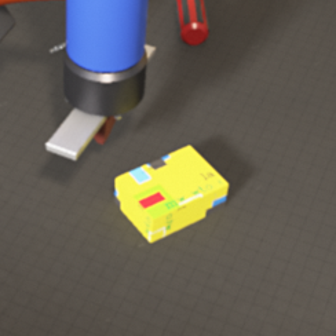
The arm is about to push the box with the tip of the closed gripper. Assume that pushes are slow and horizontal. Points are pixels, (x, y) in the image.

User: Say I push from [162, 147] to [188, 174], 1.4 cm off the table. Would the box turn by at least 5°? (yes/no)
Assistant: yes
